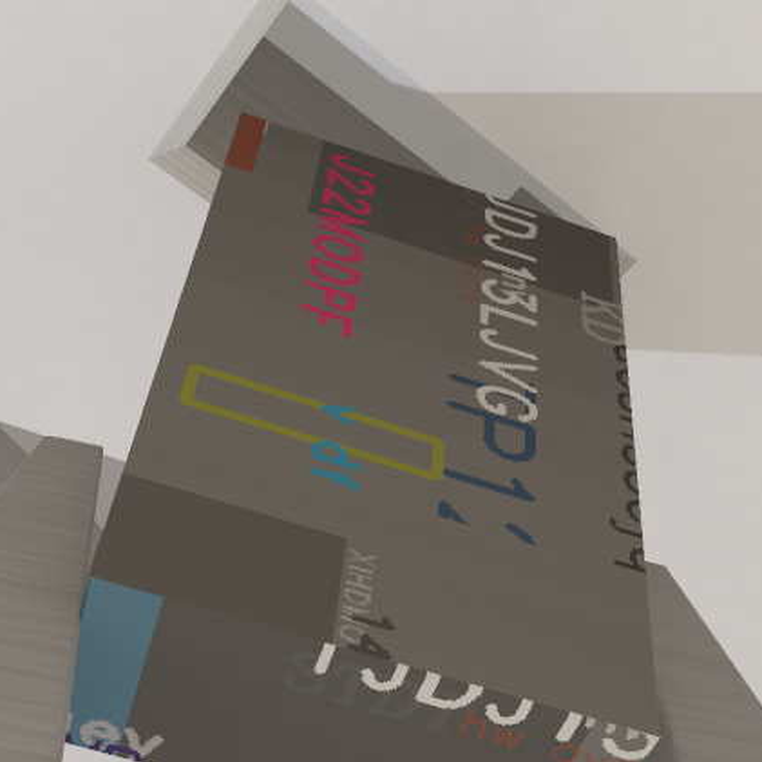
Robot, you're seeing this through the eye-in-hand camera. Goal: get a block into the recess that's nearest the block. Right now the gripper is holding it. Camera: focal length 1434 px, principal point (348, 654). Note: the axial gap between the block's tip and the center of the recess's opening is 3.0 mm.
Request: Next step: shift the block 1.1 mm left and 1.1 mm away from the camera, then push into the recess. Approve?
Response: No. That move goes the wrong way. Turn the block 19.9° clockwise, as seen from its back end. Shift the block 1.1 mm left and 1.1 mm towards the camera. Then guide it straight in.
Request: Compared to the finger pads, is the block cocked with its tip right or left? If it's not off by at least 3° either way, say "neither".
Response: Right
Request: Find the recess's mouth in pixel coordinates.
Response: (395, 210)
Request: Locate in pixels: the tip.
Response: (406, 246)
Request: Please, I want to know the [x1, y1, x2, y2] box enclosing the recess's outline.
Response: [180, 10, 604, 378]
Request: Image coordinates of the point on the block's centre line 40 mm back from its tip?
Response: (360, 623)
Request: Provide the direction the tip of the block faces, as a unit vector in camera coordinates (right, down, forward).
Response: [0.09, -0.70, 0.71]
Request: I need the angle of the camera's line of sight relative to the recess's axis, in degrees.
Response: 27.5°
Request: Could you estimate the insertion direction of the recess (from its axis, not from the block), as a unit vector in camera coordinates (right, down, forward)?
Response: [0.09, -0.70, 0.71]
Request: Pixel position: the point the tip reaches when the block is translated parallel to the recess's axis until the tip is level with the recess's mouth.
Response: (408, 226)
